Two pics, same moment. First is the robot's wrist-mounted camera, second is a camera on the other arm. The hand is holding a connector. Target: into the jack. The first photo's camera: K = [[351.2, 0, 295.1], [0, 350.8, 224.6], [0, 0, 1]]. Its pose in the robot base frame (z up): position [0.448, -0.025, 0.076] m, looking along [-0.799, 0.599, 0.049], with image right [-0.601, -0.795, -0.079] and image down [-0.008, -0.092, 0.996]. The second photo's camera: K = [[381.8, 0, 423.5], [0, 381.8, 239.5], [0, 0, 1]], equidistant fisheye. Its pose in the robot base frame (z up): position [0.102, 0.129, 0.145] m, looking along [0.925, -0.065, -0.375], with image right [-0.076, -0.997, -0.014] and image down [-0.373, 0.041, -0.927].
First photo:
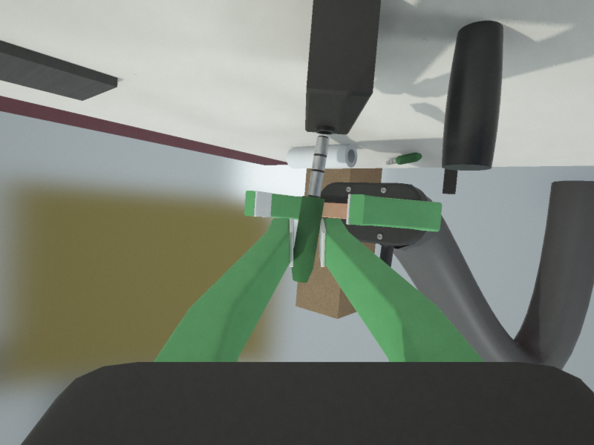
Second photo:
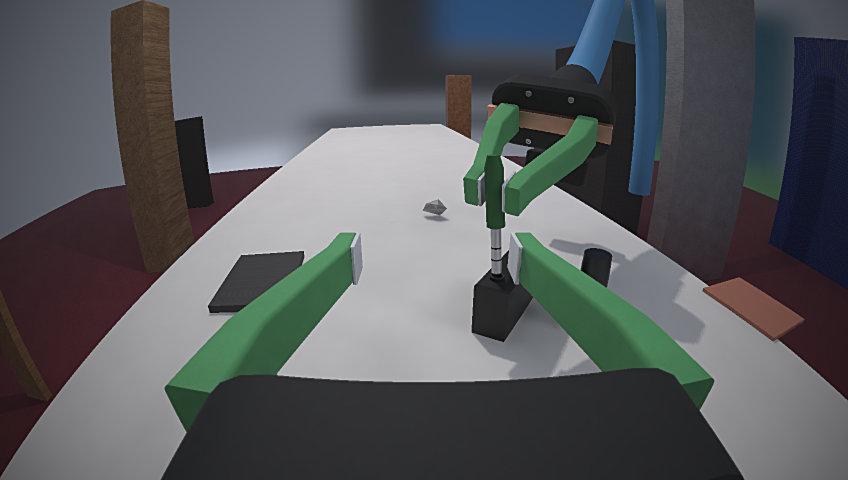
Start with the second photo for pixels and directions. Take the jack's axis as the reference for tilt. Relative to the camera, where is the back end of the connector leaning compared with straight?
Away from the camera
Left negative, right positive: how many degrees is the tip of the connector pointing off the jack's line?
4°
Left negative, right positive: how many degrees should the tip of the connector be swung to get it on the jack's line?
-4°
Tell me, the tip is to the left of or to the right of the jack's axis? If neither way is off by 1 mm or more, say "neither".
neither
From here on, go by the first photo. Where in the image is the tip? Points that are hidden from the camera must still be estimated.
(323, 136)
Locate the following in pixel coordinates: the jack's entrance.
(324, 132)
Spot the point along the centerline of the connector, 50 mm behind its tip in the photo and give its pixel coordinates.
(306, 237)
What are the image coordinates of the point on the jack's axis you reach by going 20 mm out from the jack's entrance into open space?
(321, 173)
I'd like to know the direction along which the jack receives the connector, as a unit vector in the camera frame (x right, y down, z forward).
[0.08, -1.00, -0.05]
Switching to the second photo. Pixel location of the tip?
(496, 272)
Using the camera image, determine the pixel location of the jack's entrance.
(497, 275)
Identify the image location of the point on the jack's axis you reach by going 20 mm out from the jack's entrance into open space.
(499, 245)
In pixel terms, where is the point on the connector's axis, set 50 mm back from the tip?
(494, 192)
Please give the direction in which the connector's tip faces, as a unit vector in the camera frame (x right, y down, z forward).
[0.08, 0.94, 0.33]
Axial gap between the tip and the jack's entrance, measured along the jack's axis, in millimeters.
1.9 mm
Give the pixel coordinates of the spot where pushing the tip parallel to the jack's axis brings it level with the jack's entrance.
(496, 275)
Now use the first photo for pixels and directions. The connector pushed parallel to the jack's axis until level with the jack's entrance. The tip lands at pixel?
(323, 132)
